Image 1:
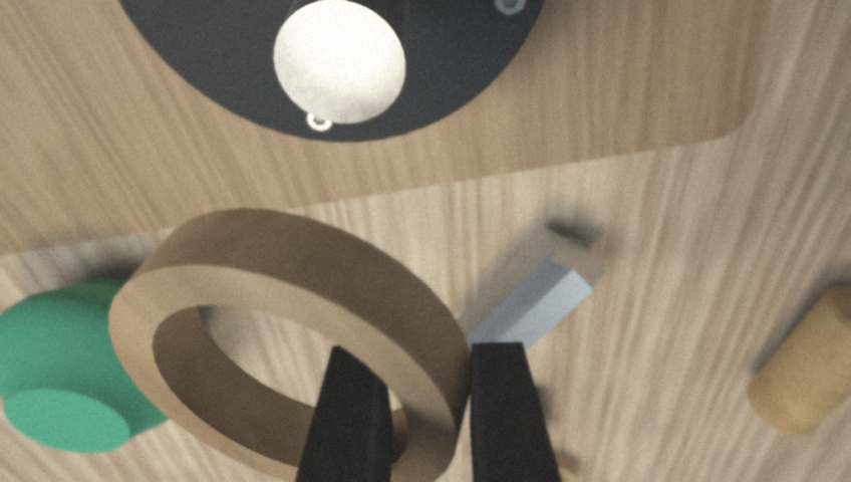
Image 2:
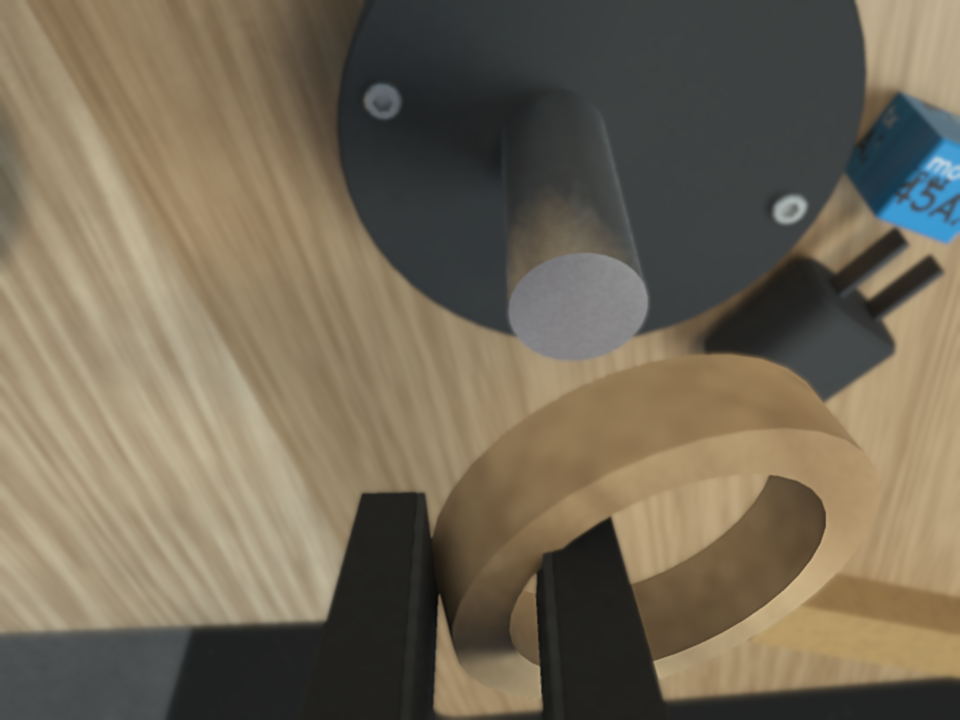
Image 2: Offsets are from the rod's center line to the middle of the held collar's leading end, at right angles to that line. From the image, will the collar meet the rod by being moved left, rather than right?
Yes
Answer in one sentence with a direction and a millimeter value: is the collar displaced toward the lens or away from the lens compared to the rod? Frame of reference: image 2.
It is displaced 11.1 mm toward the lens.
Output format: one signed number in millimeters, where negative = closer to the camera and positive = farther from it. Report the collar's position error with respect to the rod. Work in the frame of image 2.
-11.1
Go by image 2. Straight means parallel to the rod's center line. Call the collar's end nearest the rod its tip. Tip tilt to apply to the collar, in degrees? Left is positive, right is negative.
-15°
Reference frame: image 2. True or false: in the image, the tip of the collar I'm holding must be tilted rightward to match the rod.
True
